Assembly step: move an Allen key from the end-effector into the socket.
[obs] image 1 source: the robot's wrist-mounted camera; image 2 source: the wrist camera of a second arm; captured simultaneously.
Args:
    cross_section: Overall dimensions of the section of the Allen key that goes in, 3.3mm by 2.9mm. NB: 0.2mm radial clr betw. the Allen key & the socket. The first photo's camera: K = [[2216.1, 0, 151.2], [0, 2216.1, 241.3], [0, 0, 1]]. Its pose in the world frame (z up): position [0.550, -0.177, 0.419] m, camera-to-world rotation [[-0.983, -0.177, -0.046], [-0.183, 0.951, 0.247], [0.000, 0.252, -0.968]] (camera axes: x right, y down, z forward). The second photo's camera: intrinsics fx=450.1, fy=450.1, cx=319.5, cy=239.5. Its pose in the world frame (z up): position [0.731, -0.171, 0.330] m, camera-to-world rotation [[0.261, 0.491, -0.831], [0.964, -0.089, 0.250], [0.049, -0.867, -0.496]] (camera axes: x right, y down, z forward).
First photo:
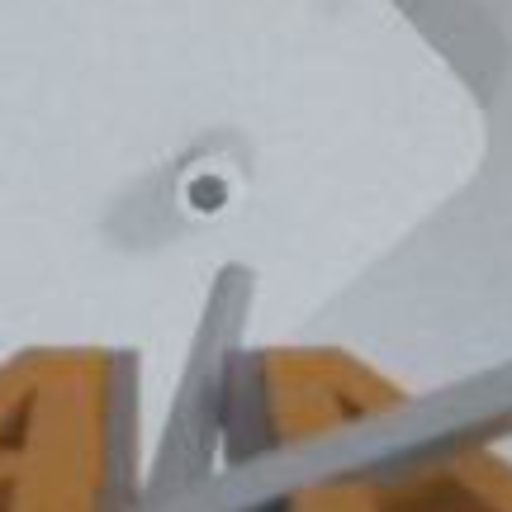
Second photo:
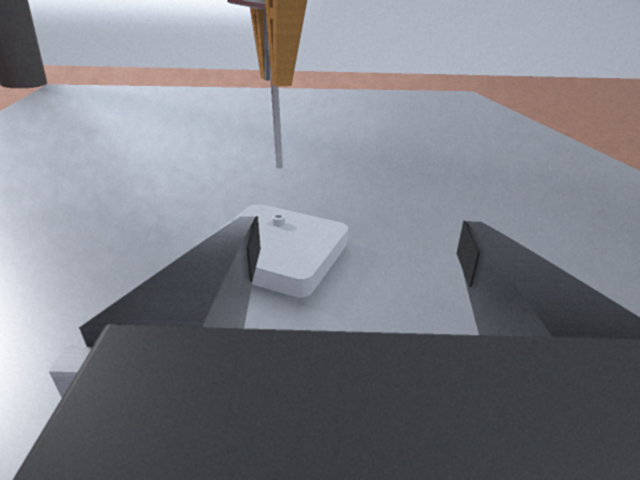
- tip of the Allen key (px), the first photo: (235,281)
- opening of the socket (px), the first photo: (207,193)
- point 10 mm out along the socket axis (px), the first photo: (210,220)
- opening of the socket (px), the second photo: (278,216)
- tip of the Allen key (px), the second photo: (279,167)
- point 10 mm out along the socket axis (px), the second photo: (278,197)
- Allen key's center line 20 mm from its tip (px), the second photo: (277,126)
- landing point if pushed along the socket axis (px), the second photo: (279,214)
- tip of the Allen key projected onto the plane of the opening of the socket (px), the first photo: (224,205)
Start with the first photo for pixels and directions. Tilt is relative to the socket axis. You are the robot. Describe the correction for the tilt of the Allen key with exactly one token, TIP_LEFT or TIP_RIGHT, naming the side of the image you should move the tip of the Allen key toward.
TIP_LEFT
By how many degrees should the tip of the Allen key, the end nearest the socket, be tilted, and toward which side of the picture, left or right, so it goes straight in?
5° to the left
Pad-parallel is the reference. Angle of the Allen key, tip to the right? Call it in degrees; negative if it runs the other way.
5
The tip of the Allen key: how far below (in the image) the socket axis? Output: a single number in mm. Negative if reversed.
1.1
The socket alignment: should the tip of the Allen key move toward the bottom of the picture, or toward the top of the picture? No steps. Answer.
up
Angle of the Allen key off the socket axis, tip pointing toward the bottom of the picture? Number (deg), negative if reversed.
6
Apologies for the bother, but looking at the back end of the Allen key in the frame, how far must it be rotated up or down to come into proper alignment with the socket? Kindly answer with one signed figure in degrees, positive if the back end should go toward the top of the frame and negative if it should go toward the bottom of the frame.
-6°
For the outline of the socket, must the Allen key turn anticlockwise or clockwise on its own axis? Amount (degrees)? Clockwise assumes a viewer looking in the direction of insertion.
Hard to tell from this view: probably between 14° anticlockwise and 44° anticlockwise. A closer look or another angle would help.
